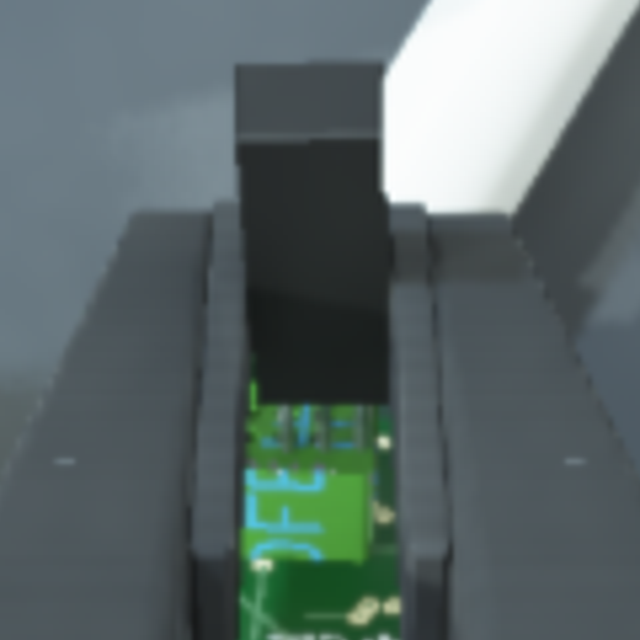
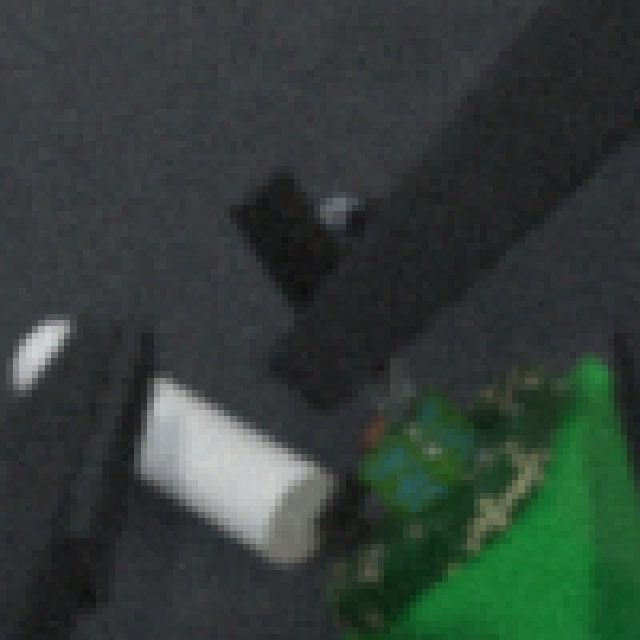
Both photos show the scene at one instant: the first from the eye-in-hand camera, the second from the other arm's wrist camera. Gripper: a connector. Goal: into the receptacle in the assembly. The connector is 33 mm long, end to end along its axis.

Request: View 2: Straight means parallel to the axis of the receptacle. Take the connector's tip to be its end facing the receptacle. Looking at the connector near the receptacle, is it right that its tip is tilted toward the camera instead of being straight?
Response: No
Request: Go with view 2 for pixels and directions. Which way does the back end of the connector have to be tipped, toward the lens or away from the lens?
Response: Away from the lens
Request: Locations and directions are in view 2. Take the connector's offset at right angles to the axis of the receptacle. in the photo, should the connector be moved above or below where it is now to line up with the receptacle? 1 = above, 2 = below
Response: 2
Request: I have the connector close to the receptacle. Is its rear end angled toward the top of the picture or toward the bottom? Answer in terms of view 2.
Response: Top
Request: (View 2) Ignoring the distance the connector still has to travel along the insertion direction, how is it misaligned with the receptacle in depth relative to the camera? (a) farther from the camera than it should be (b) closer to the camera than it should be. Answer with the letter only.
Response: a
